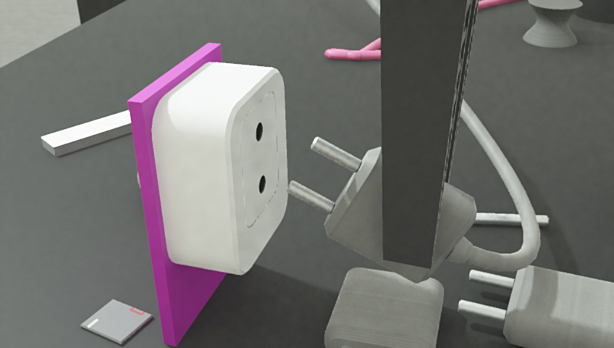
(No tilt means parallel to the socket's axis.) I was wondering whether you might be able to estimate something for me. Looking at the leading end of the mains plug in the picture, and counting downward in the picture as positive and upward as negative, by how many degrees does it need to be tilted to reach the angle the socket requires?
+21°

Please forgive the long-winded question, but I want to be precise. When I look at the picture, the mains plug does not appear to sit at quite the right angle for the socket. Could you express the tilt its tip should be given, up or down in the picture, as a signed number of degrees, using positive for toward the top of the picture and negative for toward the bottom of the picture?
-21°

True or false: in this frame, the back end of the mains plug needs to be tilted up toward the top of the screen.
True

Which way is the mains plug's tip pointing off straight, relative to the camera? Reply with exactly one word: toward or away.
toward

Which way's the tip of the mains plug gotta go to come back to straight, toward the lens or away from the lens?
Away

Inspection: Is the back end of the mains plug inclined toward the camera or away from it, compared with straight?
The back end is inclined 19° away from the camera.
